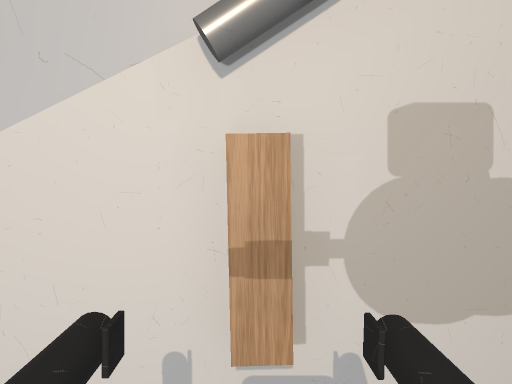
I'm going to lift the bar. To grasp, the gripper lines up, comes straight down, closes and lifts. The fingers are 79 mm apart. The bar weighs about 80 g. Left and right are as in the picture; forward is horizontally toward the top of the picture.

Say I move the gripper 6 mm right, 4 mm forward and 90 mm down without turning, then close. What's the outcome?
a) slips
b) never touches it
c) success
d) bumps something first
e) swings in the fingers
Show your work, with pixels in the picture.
Open fingertips: (187, 256) and (324, 258)
Their height above the table: 25 mm
Way in: clear.
The fingers overlap it by 3 mm from their tips.
Width at the pads: 35 mm
Once gripped, the pads press on it head-on.
Weight: about 80 g
Center of mass: (259, 246), 4 mm horizontally from the middle of where it's gripped
The pads can hold that.
Answer: c

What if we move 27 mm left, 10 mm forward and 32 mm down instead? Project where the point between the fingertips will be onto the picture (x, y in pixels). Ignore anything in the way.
(180, 276)

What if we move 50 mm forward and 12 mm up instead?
(244, 185)

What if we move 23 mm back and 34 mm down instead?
(245, 350)
